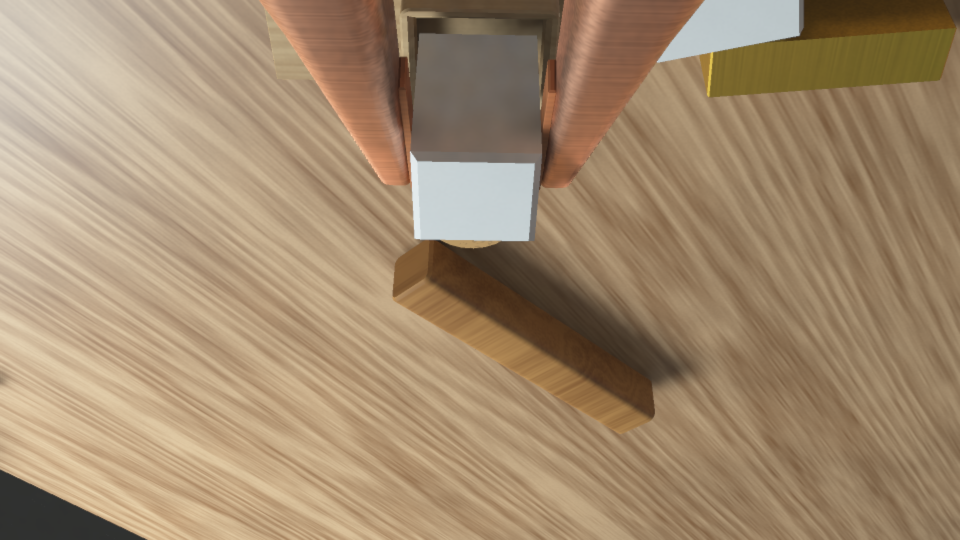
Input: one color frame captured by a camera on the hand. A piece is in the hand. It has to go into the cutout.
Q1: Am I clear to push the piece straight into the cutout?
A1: Yes. It's lined up and straight, so push it straight in.
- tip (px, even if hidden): [477, 76]
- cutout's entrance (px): [478, 74]
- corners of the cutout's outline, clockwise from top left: [413, 20], [546, 23], [538, 123], [417, 121]
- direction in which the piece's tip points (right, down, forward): [0.01, -0.77, 0.64]
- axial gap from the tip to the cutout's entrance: 1 mm
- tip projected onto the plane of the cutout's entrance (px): [477, 71]
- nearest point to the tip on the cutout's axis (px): [478, 79]
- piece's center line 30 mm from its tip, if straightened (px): [475, 199]
